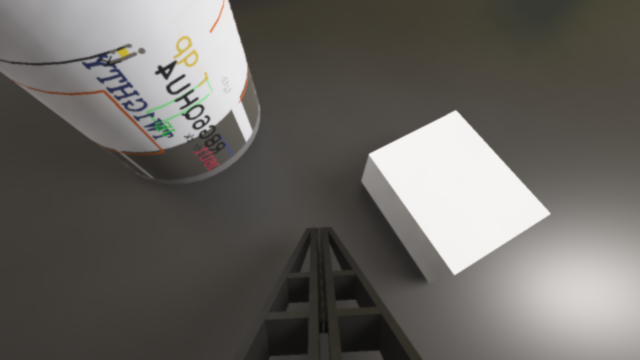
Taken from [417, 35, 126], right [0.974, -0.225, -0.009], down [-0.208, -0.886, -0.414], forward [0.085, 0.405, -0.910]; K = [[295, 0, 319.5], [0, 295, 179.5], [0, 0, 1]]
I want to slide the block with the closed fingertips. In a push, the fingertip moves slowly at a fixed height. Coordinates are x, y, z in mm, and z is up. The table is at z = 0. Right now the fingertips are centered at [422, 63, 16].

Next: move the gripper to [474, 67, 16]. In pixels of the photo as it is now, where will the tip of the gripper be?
[443, 193]

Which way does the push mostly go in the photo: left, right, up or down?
right

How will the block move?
It slides along with almost no turn.
